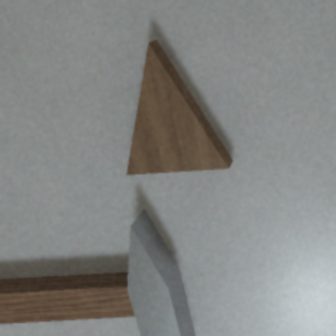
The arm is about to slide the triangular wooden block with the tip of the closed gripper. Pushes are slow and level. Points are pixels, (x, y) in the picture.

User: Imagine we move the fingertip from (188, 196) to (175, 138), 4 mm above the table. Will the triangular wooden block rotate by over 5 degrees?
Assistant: No
